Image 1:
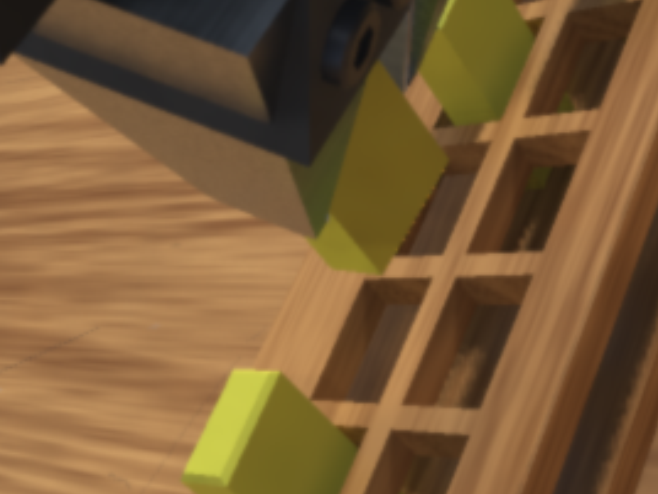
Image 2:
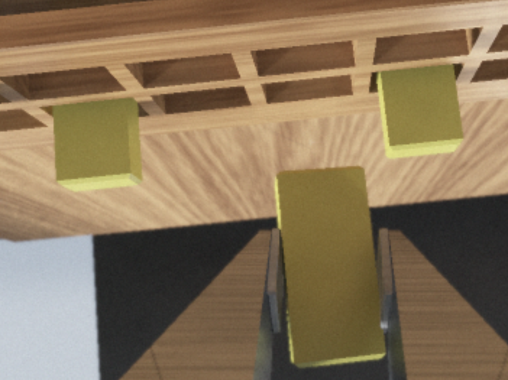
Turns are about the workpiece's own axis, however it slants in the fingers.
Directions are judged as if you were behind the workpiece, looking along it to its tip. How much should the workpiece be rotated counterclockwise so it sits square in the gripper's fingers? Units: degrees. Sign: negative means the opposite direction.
7
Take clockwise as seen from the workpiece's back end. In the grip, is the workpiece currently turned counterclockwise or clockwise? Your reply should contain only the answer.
clockwise
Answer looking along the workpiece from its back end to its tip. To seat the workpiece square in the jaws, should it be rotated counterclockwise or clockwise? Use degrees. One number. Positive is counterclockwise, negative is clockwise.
7
